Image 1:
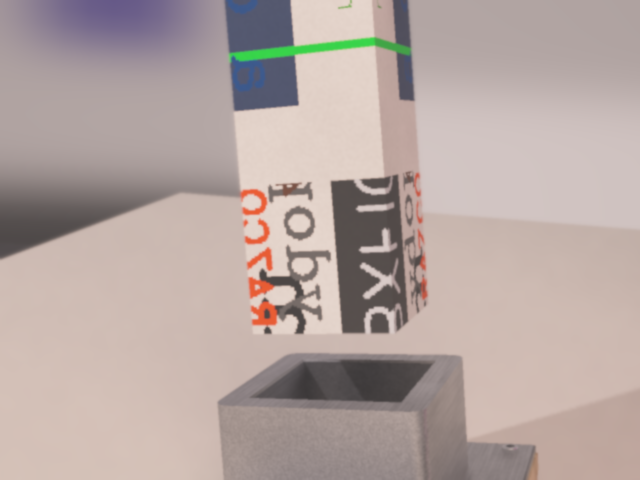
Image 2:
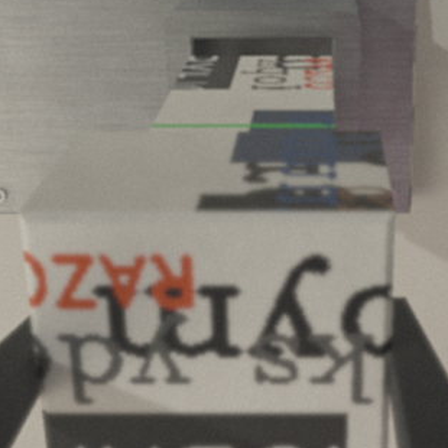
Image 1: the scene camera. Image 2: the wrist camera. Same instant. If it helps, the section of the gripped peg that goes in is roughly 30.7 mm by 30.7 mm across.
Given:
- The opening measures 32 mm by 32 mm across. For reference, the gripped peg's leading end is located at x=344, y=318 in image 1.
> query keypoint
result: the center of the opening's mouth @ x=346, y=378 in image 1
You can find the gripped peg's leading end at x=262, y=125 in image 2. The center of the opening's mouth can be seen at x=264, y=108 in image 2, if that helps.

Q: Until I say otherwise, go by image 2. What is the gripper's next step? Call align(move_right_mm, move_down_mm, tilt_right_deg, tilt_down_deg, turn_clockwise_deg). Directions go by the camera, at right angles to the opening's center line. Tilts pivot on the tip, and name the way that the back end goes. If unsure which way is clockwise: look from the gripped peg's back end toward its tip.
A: align(-0.2, -0.4, 0, 1, 0)
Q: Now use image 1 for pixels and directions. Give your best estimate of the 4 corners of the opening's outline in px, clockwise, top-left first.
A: x=251, y=397, x=303, y=359, x=433, y=361, x=399, y=401
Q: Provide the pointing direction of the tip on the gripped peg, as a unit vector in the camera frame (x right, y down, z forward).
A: [0.08, 0.99, 0.10]
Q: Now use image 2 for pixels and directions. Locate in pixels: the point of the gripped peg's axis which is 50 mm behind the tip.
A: x=248, y=198
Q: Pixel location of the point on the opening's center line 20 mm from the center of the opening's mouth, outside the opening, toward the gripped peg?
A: x=259, y=131
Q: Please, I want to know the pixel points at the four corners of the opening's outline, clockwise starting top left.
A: x=192, y=39, x=333, y=39, x=332, y=173, x=198, y=173
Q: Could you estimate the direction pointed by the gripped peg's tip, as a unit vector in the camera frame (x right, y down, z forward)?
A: [0.00, -0.39, 0.92]
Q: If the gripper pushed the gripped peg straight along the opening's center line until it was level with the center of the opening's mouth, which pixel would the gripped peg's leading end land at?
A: x=264, y=110
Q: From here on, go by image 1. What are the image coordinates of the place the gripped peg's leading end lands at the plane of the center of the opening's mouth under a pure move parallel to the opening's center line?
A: x=348, y=378
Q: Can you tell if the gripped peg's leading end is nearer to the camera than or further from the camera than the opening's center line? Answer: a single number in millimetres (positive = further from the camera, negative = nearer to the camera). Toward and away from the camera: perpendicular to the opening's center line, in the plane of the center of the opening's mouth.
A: 0.0
